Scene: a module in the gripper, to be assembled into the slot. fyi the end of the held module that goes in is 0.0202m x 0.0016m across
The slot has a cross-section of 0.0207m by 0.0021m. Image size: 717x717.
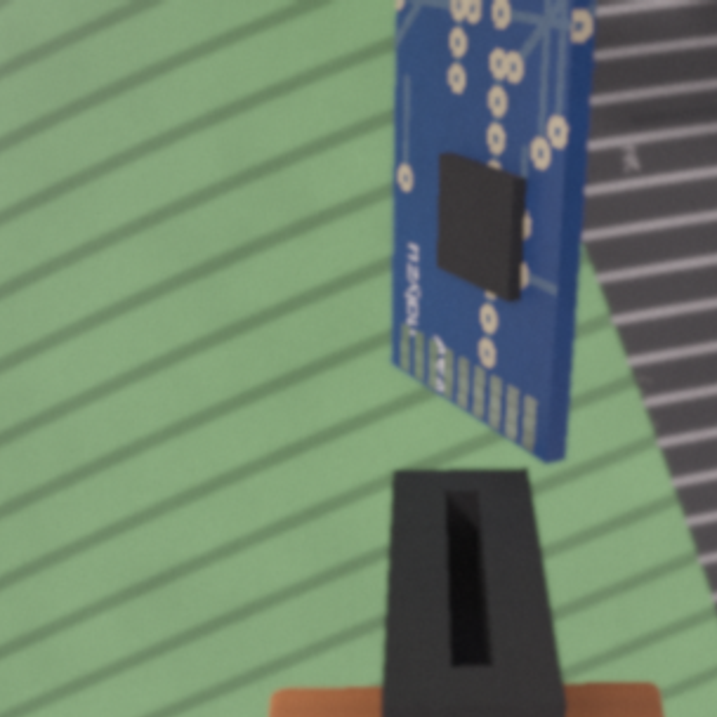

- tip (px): [471, 409]
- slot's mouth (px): [466, 567]
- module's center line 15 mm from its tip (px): [479, 199]
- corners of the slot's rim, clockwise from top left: [444, 490], [478, 490], [493, 666], [450, 667]
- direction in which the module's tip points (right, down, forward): [-0.02, 0.83, 0.56]
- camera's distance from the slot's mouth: 7.5 cm
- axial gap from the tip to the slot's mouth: 2 mm
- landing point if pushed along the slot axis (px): [471, 435]
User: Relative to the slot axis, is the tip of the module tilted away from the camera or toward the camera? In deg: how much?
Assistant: 1° away
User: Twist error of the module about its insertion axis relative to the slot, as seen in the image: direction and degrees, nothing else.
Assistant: counterclockwise 30°
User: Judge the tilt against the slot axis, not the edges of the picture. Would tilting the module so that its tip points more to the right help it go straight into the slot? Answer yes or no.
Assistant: yes
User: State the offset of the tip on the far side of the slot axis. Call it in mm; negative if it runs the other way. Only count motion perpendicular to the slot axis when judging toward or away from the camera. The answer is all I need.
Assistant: 19
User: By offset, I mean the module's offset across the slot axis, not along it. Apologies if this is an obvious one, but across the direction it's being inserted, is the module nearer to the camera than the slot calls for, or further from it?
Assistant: further
